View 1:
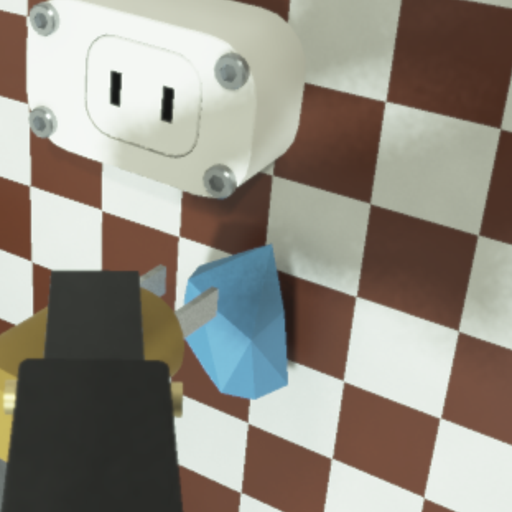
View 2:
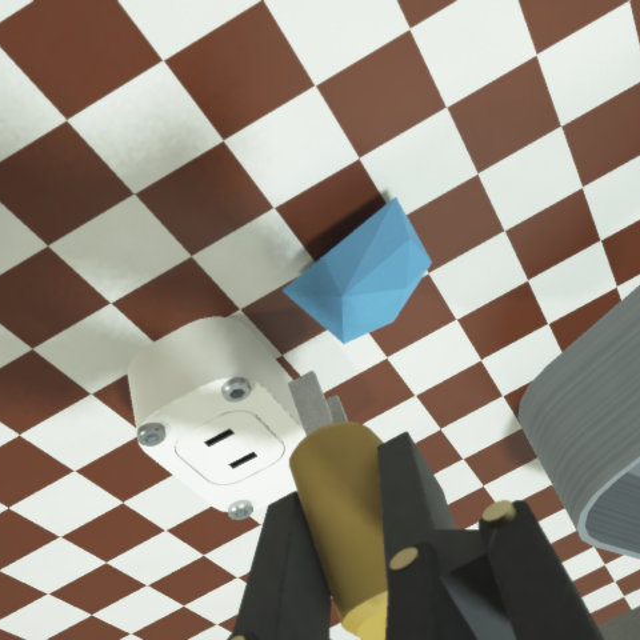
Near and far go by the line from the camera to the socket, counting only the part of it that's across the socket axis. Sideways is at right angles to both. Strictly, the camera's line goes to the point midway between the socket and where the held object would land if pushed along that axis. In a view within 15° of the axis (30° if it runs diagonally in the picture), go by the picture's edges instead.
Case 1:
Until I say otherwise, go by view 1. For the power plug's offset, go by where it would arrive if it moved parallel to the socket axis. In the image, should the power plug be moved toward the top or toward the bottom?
Top

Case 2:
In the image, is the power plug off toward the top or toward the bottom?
Bottom

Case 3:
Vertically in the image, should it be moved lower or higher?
Higher

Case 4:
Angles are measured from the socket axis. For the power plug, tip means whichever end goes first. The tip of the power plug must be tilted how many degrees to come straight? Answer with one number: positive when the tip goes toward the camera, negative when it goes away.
-3°

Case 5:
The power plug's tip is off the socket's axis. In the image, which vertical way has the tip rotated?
Down
